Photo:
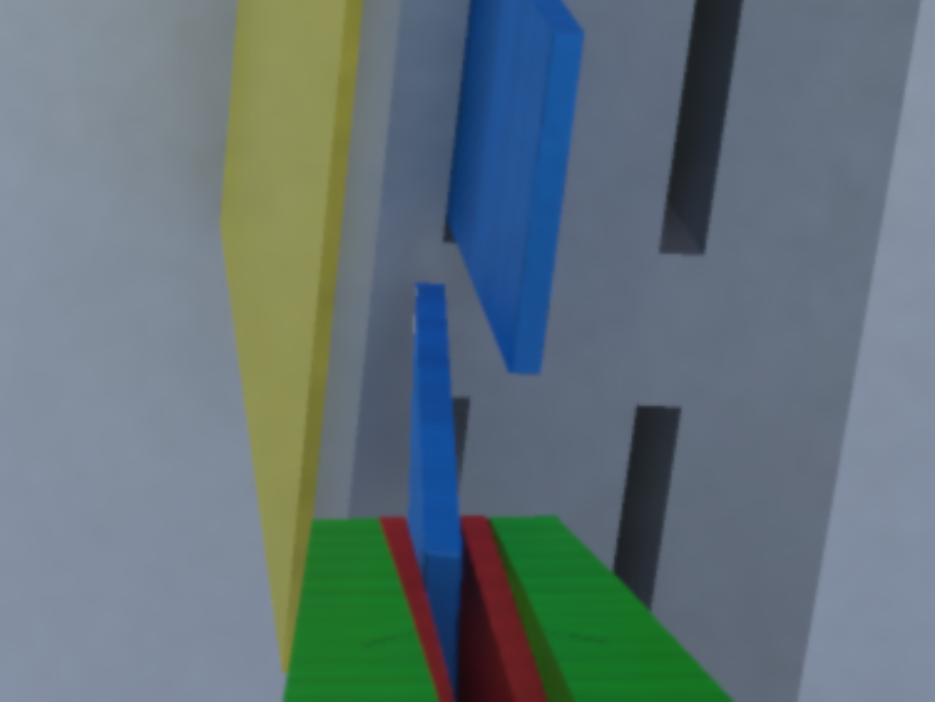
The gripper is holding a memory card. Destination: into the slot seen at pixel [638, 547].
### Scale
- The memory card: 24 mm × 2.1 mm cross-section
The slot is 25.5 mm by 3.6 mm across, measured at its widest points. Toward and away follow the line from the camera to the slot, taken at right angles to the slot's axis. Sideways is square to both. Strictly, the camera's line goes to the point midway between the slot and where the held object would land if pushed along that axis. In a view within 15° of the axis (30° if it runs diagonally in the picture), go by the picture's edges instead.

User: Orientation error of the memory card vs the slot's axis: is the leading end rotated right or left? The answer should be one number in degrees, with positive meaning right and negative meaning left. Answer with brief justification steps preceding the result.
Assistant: Leading end at (425, 429)
20 mm back along its center line: (431, 602)
If it were straight, that would be at (480, 611)
The difference has a component of 42.6 px left
At about 15.58 px/mm, that's 42.6 / 15.58 = 2.7 mm
Its back end leans asin(2.7 / 20) = 8° that way, so its leading end points right
Answer: 8

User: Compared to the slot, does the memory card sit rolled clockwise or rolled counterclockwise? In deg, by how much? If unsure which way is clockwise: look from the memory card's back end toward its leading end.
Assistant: 4° counterclockwise

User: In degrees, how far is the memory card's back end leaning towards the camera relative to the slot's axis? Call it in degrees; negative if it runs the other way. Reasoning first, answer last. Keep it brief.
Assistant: Leading end at (425, 429)
20 mm back along its center line: (431, 602)
If it were straight, that would be at (480, 611)
The difference has a component of 21.8 px towards the camera
At about 13.46 px/mm, that's 21.8 / 13.46 = 1.6 mm
Its back end leans asin(1.6 / 20) = 5° that way, so its leading end points away from the camera
Answer: 5

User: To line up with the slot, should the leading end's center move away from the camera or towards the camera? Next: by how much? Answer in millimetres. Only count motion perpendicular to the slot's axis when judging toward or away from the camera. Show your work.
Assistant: Leading end at (425, 429), slot at (638, 547)
Gap along the axis ≈ 5.3 mm
Pushed straight in, it lands at (413, 389)
Its miss has a component of 223.5 px towards the camera
Scale that way ≈ 11.12 px/mm
Offset = 223.5 / 11.12 = 20.1 mm
Answer: 20.1 mm away

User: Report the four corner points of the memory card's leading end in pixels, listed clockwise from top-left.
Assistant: (415, 280), (444, 282), (434, 572), (406, 569)

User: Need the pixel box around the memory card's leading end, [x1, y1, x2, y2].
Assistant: [406, 280, 444, 572]

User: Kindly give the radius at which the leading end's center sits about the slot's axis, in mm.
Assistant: 23.4
